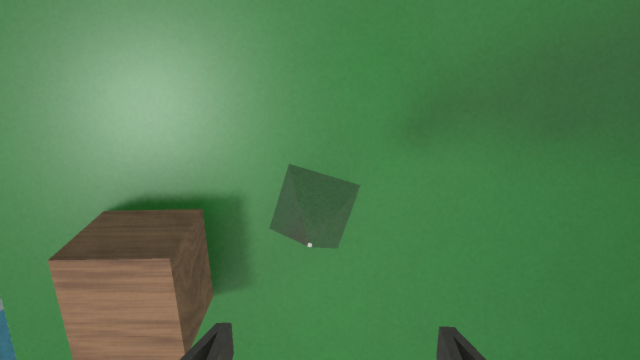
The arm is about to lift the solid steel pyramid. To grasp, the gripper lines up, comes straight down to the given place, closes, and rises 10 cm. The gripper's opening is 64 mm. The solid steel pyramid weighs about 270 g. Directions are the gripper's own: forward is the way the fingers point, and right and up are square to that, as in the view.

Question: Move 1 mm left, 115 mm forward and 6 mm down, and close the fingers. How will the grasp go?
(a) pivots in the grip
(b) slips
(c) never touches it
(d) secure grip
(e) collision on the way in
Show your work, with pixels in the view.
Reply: Open fingertips: (274, 211) and (392, 212)
Their height above the table: 31 mm
Way in: clear.
The fingers overlap it by 11 mm from their tips.
They meet a corner or a slope.
That's too steep for friction to hold.
Answer: b

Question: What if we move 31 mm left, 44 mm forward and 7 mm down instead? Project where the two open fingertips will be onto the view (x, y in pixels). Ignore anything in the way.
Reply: (180, 280) and (338, 282)

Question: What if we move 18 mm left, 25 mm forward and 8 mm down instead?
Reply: (198, 311) and (371, 314)

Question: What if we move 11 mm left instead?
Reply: (196, 337) and (400, 341)

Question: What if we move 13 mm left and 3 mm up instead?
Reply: (189, 330) and (394, 334)

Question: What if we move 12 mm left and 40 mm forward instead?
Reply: (223, 272) and (386, 274)
